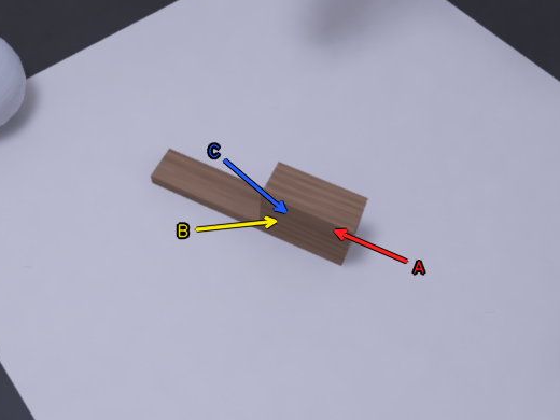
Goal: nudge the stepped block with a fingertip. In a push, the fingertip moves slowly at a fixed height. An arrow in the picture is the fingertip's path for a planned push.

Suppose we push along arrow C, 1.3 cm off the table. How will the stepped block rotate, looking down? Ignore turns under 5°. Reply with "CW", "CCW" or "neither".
neither
